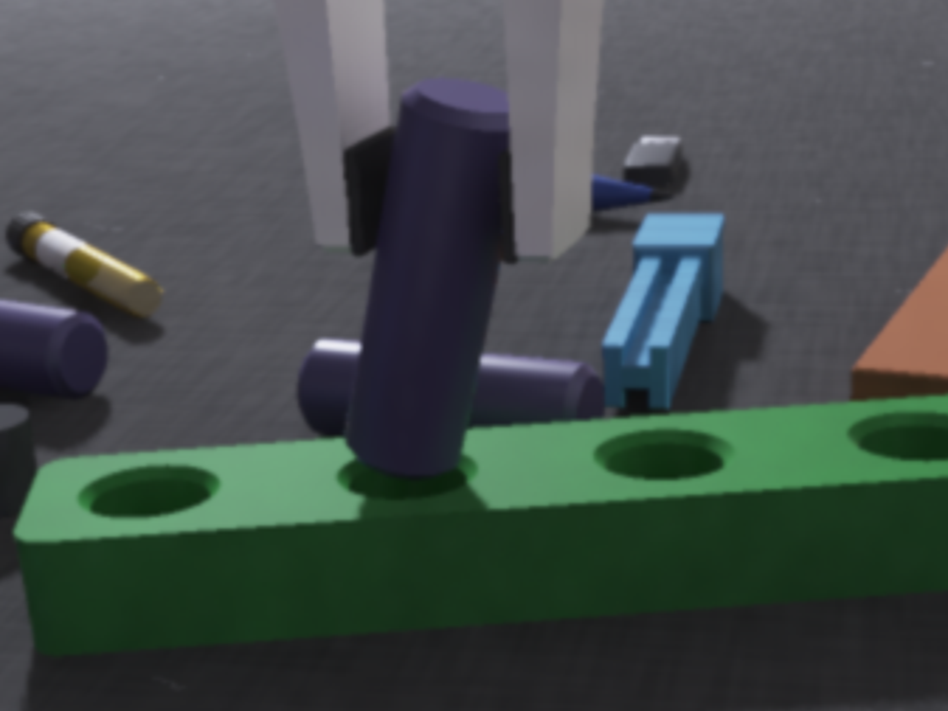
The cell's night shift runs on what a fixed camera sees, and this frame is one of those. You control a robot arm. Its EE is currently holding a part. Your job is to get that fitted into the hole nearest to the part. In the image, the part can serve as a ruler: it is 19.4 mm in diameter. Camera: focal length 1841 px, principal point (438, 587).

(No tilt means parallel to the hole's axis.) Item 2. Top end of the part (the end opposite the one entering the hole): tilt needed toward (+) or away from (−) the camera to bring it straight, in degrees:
-6°

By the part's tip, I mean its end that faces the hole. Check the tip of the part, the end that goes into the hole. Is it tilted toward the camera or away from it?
Away from it

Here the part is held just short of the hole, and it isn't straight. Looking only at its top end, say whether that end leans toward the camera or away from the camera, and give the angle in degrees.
Toward the camera, 6°

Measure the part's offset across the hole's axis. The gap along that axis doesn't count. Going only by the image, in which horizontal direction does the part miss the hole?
Leftward

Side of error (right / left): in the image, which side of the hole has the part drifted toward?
Left

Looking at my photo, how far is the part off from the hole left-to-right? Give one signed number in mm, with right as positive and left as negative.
-1 mm

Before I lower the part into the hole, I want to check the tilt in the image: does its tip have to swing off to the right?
Yes
